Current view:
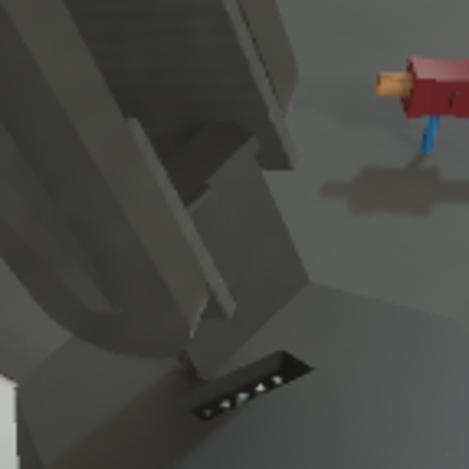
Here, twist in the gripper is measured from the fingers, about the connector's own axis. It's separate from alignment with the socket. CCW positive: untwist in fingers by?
+28°
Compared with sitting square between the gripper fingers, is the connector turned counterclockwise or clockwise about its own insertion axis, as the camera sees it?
Clockwise
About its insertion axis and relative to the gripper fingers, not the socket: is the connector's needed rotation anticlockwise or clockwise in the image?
anticlockwise
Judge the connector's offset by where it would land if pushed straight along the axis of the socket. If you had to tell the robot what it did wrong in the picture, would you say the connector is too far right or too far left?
I'd say it's too far left.
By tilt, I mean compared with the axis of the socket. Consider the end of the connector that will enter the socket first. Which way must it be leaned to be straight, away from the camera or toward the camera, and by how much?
Toward the camera, 23°
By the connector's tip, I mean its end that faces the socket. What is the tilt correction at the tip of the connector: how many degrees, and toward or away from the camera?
23° toward the camera
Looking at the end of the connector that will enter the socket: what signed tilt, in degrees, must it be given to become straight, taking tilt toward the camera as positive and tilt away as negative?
23°
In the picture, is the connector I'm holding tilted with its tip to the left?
No
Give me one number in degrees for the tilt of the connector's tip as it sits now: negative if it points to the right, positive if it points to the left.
-21°
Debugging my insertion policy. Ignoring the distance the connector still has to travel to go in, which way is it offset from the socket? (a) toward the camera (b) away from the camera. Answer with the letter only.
b
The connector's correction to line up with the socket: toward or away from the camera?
Toward
